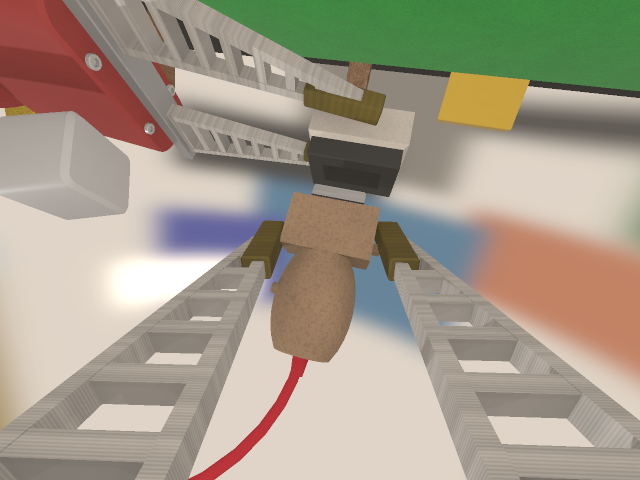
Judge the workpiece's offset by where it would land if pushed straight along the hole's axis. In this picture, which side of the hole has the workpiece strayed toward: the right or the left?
It has strayed toward the left.

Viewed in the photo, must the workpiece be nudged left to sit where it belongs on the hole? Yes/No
No

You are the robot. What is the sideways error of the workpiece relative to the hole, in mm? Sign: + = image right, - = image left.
-2.5 mm
